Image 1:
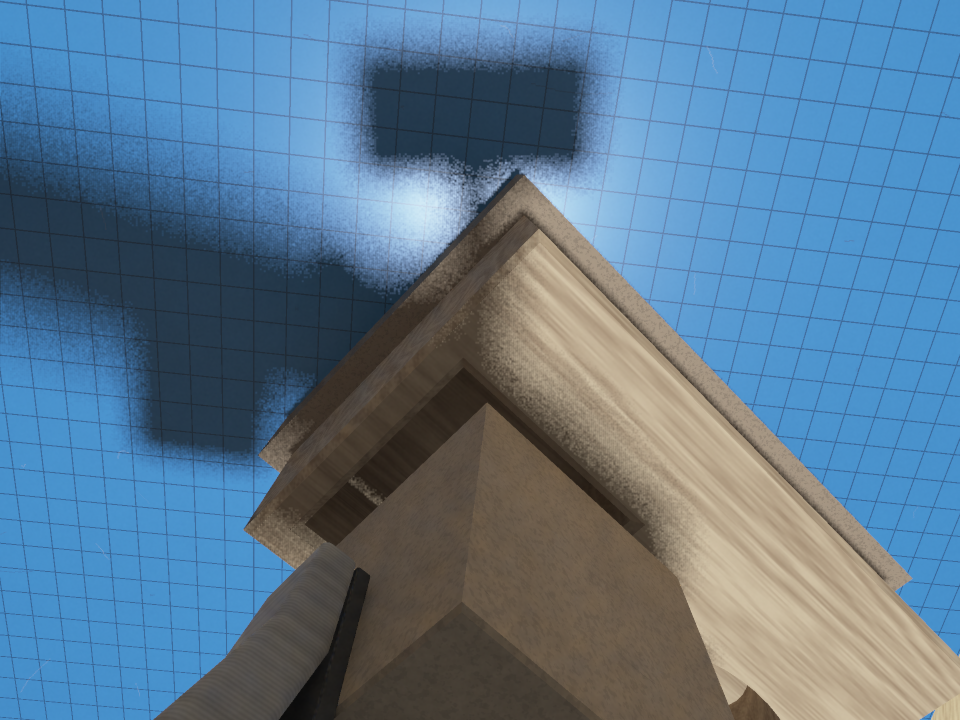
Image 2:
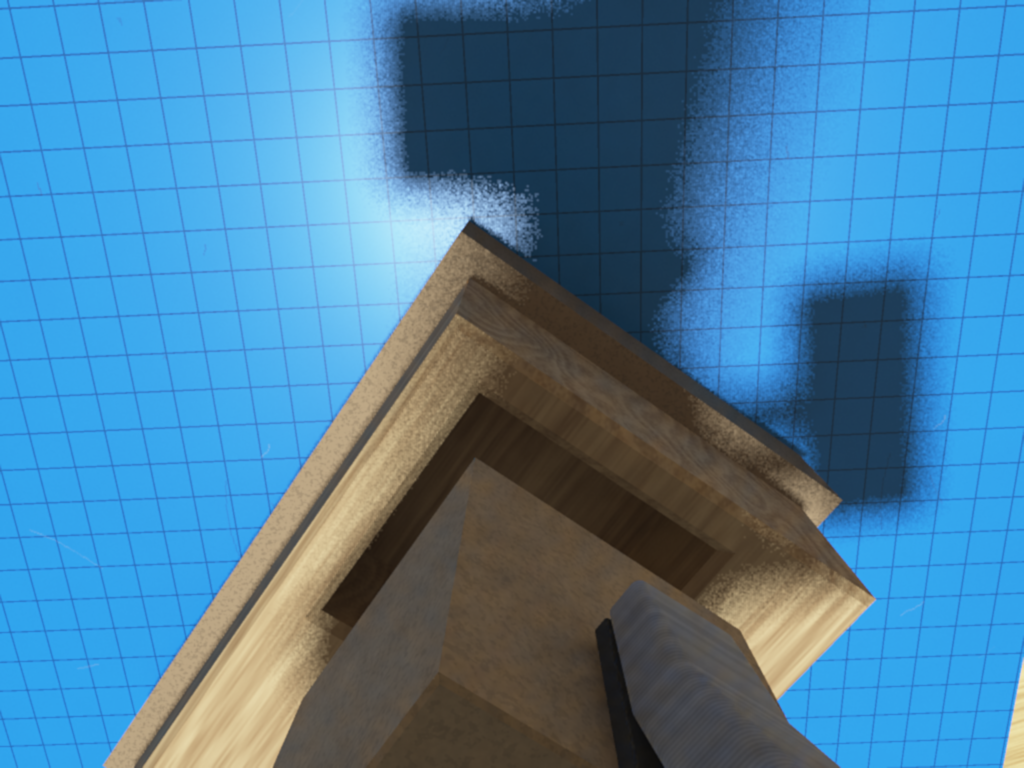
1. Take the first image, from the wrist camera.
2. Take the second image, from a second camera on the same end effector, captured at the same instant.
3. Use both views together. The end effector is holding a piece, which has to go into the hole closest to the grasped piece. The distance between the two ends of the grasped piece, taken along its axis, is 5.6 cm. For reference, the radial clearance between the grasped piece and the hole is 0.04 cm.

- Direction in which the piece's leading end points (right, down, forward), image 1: [0.07, -0.29, 0.95]
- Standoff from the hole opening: 15.2 mm
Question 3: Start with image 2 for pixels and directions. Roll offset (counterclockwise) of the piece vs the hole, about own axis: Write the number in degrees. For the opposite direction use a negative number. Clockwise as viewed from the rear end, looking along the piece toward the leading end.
0.5
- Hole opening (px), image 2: (516, 586)
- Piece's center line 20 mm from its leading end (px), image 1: (485, 644)
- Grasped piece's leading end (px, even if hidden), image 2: (517, 663)
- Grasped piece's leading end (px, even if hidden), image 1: (490, 571)
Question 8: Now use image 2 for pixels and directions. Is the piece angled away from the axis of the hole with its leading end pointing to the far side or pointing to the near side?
Far side
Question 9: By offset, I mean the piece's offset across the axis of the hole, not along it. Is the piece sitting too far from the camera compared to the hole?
Yes
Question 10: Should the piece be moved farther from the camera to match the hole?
No
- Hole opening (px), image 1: (467, 527)
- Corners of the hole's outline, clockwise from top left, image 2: (478, 395), (719, 555), (548, 748), (318, 616)
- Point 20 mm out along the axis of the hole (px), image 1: (465, 584)
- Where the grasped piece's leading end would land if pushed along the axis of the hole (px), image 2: (517, 610)
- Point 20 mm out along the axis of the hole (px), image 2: (516, 656)
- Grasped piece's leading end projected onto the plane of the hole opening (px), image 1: (489, 529)
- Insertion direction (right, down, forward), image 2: [0.00, -0.30, 0.96]
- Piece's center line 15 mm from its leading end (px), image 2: (517, 724)
